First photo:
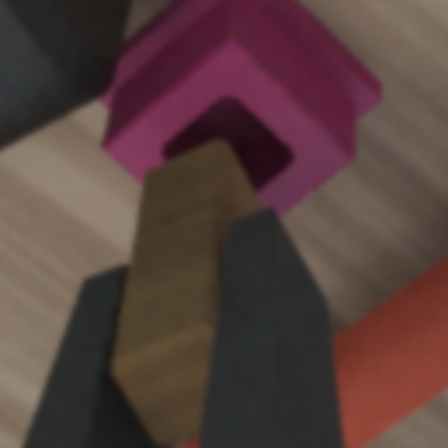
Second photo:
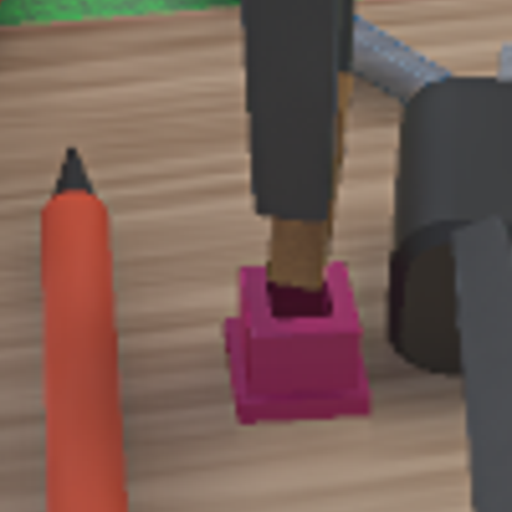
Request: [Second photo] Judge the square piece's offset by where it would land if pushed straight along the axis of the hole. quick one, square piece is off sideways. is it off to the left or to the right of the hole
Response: to the left

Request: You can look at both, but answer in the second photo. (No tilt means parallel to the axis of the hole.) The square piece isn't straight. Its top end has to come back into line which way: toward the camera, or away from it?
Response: away

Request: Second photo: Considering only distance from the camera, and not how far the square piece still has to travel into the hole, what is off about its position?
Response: It is too far from the camera

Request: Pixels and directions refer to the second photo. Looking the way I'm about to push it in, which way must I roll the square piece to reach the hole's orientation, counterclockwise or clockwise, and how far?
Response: Counterclockwise, 17°.
